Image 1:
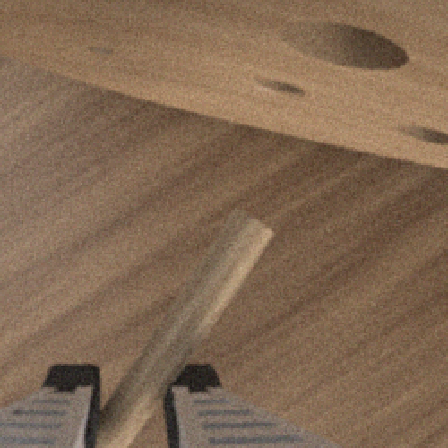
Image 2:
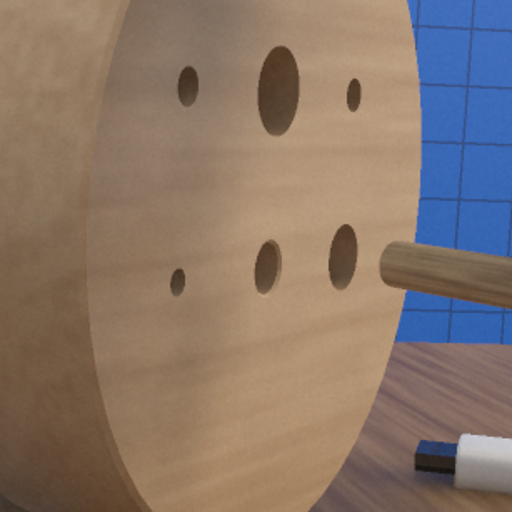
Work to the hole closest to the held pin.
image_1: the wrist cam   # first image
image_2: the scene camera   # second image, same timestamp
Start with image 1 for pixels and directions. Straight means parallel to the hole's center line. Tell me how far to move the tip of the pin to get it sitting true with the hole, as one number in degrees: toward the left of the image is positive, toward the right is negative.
21°

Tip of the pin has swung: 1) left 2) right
2

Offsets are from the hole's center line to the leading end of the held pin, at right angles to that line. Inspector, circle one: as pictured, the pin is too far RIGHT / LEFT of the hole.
Right

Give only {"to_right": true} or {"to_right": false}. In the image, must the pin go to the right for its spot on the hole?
{"to_right": false}

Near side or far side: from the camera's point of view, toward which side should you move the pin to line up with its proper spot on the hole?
Far side

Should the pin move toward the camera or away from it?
away
